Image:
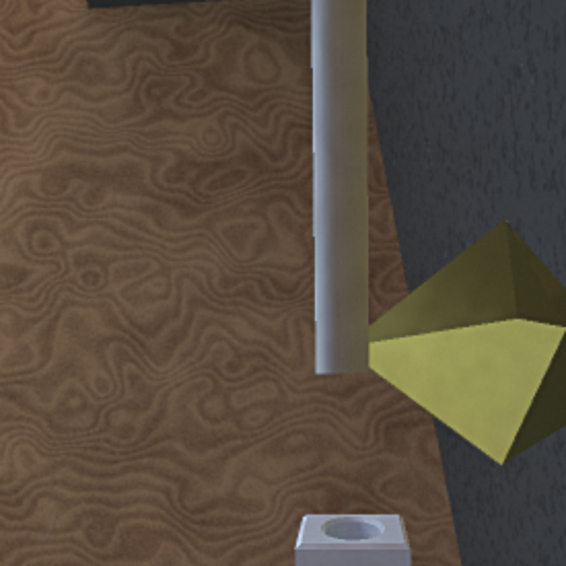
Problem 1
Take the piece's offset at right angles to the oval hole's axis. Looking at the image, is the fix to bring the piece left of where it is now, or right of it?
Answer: The fix is to bring it right.

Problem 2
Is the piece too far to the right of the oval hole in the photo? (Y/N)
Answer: N

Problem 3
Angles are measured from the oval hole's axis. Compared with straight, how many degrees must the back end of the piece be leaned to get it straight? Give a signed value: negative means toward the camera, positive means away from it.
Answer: -2°

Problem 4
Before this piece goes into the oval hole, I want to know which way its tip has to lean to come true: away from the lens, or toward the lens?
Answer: Away from the lens

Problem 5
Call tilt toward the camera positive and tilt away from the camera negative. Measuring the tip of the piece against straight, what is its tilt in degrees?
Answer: +2°

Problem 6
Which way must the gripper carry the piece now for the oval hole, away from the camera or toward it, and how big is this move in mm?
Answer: Toward the camera, 2.1 mm.

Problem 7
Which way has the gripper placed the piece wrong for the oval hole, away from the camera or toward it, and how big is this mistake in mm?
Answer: Away from the camera, 2.1 mm.

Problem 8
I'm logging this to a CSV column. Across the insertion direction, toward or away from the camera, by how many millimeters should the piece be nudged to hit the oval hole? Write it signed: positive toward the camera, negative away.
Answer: 2.1
